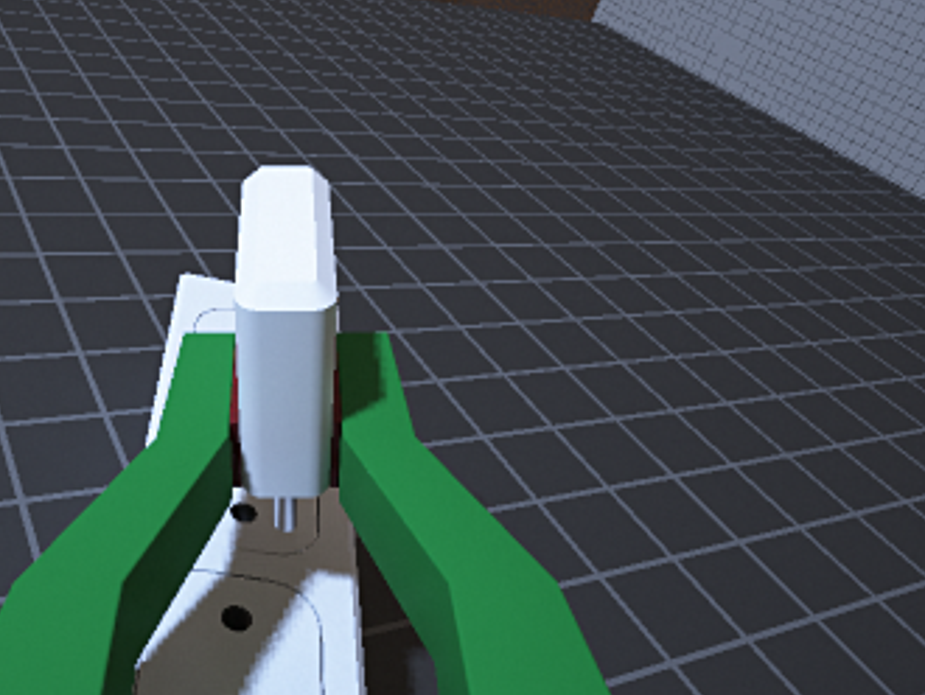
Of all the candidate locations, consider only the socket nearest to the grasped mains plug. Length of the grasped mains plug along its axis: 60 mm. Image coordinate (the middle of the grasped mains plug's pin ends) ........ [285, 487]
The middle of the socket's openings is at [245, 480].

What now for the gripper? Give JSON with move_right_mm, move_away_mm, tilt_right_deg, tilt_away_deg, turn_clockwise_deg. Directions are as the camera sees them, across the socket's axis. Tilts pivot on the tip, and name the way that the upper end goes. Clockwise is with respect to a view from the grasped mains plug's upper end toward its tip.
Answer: {"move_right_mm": -8.2, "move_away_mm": 9.3, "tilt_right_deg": 12, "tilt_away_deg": 5, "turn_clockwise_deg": 1}
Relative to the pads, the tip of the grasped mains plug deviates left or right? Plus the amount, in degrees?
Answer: 0.0 degrees
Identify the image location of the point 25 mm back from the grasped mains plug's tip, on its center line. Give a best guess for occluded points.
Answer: [285, 390]
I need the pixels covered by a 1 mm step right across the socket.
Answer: 4.8
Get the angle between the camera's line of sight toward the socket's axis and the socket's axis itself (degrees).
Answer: 47.8
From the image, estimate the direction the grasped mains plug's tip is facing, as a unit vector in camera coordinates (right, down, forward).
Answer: [0.00, 0.79, 0.62]
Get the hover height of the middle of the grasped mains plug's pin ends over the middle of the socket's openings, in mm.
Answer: 9.5
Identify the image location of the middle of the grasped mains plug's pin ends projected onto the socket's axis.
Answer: [255, 446]
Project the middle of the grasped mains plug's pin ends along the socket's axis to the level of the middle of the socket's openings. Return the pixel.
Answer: [275, 521]
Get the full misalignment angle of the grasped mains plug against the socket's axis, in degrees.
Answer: 13.2
